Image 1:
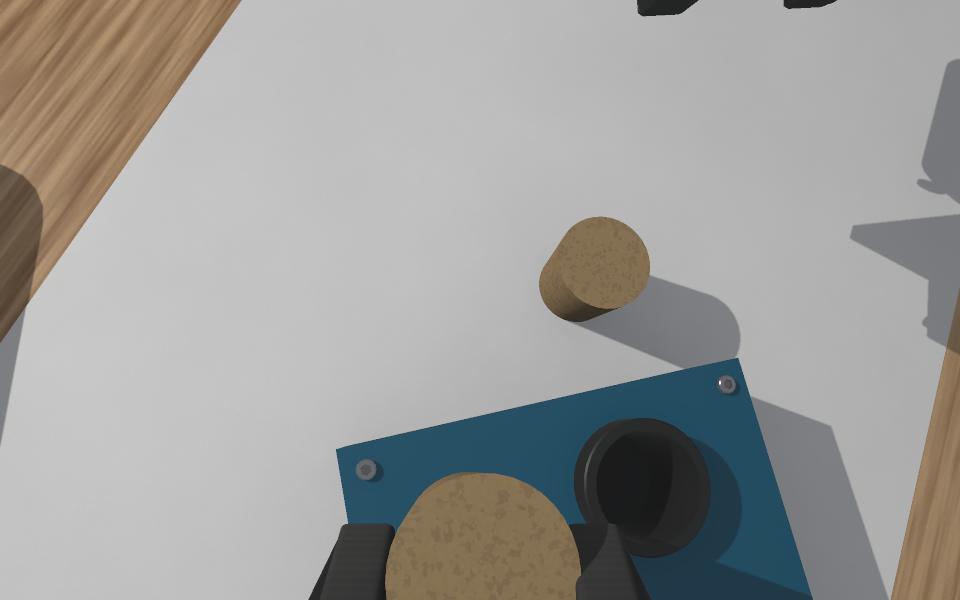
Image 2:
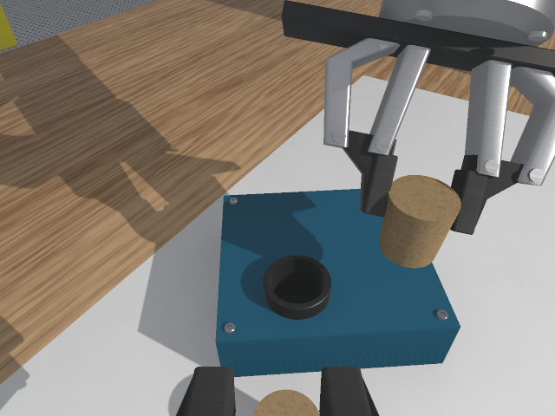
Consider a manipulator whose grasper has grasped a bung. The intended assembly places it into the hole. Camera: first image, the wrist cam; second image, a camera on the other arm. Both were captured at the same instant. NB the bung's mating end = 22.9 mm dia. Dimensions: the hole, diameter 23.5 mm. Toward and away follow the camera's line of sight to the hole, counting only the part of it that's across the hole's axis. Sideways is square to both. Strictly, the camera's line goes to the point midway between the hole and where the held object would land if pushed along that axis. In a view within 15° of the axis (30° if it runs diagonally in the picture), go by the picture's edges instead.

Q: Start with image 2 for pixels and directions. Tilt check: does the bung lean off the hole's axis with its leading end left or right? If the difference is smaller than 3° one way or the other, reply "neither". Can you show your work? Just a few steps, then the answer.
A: Leading end at [407, 246]
20 mm back along its center line: [420, 207]
If it were straight, that would be at [417, 207]
The difference has a component of 2.5 px right
At about 2.97 px/mm, that's 2.5 / 2.97 = 0.8 mm
Its back end leans asin(0.8 / 20) = 2° that way, so its leading end points left
Final answer: neither

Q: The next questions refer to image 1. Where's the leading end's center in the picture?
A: [468, 539]

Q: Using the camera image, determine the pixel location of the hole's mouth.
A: [649, 486]

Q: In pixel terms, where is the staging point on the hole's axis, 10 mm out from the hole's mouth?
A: [670, 491]

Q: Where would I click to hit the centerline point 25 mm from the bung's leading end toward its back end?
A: [484, 575]

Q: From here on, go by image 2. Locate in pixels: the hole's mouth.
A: [297, 280]

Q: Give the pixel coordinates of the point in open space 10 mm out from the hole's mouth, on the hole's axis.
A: [297, 264]

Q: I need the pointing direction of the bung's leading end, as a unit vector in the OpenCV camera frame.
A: [-0.03, 0.74, 0.67]

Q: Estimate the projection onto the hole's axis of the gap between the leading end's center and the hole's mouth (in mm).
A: 20.9 mm

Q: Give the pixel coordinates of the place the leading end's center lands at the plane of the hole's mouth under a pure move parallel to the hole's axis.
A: [397, 280]

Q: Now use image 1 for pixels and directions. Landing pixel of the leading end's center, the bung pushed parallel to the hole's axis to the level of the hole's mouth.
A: [455, 520]
